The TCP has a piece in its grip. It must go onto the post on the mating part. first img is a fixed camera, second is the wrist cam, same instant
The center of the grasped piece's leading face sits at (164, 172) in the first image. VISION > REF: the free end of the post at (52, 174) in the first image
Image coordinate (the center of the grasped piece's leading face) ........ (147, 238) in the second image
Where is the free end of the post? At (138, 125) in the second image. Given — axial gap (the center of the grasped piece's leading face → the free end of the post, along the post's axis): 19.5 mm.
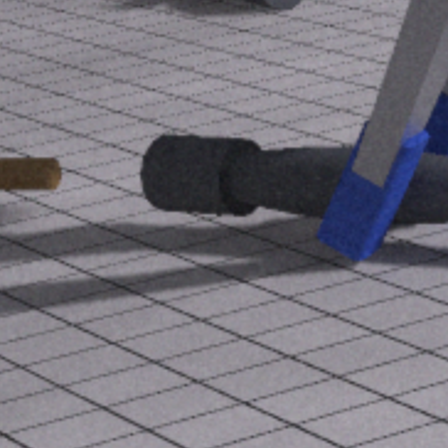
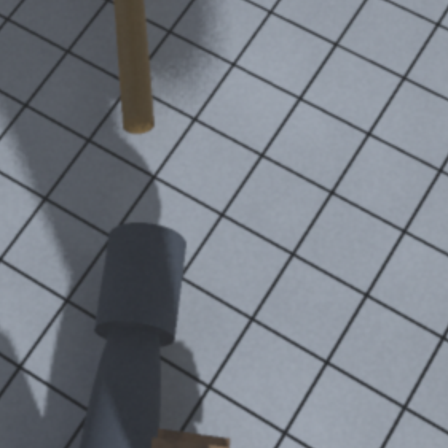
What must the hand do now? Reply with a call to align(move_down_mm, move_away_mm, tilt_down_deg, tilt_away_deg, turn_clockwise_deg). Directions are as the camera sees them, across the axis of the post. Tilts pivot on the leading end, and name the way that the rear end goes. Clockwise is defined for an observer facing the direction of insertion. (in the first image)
align(0.1, 0.0, -3, 11, 0)
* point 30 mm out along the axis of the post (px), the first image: (226, 172)
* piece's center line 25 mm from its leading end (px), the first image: (296, 180)
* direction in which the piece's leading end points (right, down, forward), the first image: [-0.87, -0.04, 0.49]
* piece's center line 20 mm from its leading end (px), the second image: (130, 366)
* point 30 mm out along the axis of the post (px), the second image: (152, 304)
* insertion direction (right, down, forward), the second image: [-0.05, -0.94, 0.33]
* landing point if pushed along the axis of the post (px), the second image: (138, 125)
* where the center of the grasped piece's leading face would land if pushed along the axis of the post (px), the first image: (52, 173)
